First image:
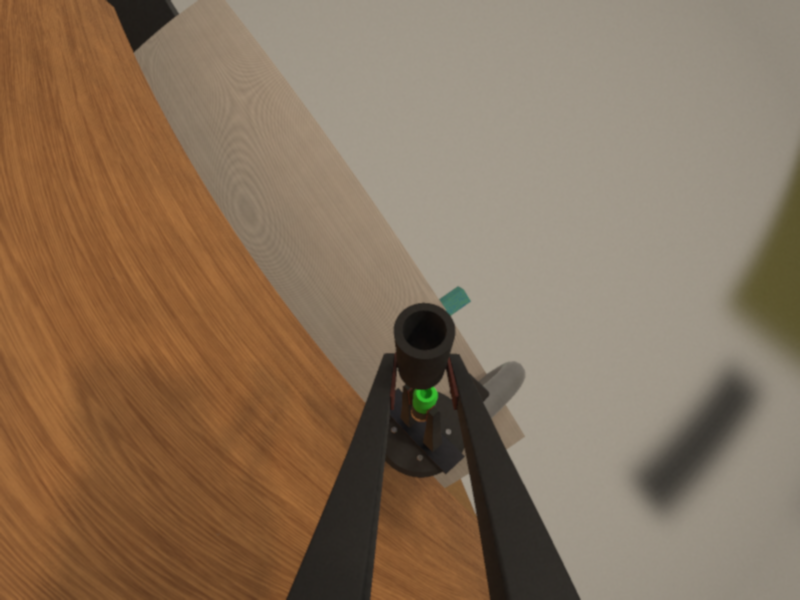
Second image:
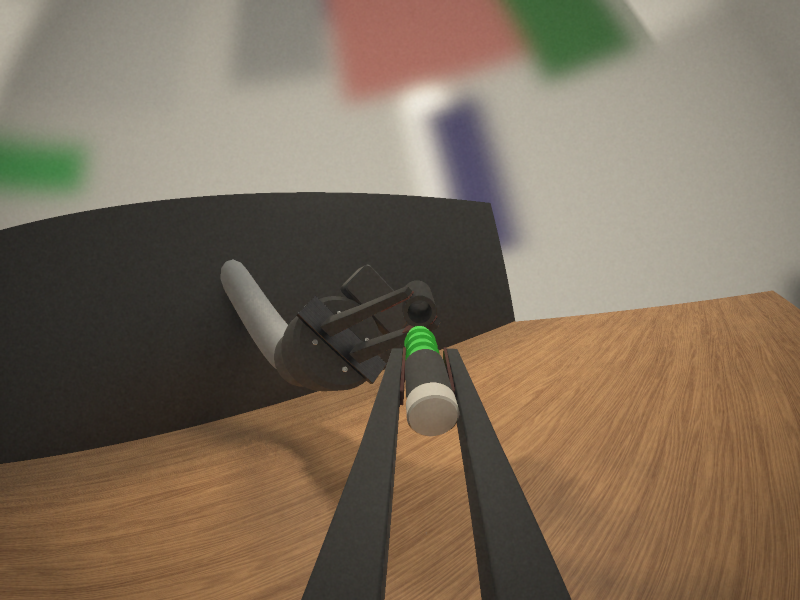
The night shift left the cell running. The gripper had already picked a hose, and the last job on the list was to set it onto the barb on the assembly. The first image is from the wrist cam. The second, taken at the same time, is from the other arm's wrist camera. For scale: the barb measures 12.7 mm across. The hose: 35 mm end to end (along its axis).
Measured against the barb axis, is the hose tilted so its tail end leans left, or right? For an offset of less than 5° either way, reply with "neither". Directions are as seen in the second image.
neither
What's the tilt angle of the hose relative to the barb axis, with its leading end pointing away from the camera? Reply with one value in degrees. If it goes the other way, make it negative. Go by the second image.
0
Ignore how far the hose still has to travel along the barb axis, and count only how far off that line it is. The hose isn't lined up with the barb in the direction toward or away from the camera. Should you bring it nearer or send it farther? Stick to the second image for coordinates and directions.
Nearer
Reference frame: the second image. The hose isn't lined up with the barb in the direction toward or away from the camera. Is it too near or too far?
Too far
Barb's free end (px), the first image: [426, 392]
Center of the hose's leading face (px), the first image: [421, 367]
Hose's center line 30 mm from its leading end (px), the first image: [424, 336]
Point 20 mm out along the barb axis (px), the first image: [428, 382]
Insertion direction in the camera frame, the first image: [0.02, 0.49, 0.87]
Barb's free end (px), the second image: [419, 336]
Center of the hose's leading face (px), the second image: [419, 312]
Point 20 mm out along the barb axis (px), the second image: [416, 320]
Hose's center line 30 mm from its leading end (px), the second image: [417, 296]
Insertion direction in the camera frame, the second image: [0.02, 0.28, -0.96]
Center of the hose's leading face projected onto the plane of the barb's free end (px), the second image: [426, 341]
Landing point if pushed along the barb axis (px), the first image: [418, 391]
